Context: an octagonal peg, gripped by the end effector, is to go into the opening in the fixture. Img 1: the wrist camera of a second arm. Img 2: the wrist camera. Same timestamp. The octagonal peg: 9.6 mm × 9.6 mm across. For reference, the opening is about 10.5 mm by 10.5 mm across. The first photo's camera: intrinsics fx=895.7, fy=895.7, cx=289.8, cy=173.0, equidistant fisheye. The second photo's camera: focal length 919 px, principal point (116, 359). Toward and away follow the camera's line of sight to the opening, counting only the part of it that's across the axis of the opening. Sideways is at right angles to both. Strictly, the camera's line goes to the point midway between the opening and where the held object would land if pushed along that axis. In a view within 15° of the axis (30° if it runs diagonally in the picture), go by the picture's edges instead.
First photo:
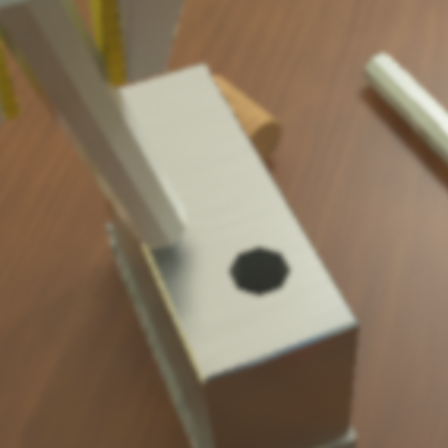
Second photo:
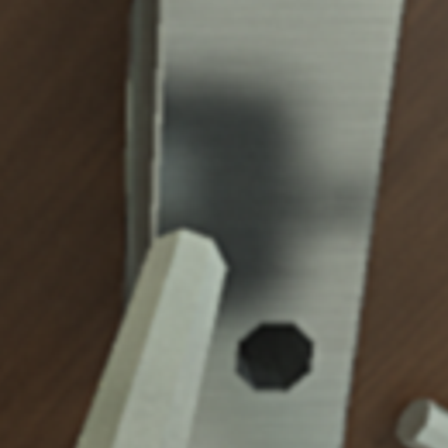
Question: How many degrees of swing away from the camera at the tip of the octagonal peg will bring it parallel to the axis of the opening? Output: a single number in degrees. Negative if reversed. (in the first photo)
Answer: -13

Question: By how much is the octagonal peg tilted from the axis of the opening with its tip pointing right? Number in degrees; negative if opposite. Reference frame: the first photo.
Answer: 9

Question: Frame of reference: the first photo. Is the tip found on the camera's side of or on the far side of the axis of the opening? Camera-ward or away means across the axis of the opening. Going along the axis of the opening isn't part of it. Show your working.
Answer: The first photo: tip at (160, 223), opening at (259, 270)
The second photo: tip at (184, 266), opening at (274, 357)
Let g be the gap along the axis, d the offset away from the first photo's camera, and s the offset to the right in the first photo
s ≈ -16.8 mm
In the first photo it looks 9.5 mm out along the axis: 0.6 g + 0.79 d + 0.07 s = 9.5
In the second photo it looks -14.9 mm out along the axis: 0.45 g - 0.67 d + 0.59 s = -14.9
Solving: g = 4.2 mm, d = 10.3 mm
So: Far side
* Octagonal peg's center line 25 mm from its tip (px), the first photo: (118, 156)
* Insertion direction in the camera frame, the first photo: [0.01, 0.68, 0.73]
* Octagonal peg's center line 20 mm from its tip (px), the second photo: (158, 354)
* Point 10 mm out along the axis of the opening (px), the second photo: (288, 389)
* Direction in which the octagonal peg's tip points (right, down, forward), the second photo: [0.20, -0.56, 0.81]
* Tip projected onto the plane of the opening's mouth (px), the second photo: (181, 256)
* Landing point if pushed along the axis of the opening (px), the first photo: (162, 238)

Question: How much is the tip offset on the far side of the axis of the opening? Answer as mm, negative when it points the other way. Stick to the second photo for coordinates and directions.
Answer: -18.4

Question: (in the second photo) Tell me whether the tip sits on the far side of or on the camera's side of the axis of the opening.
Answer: Camera's side
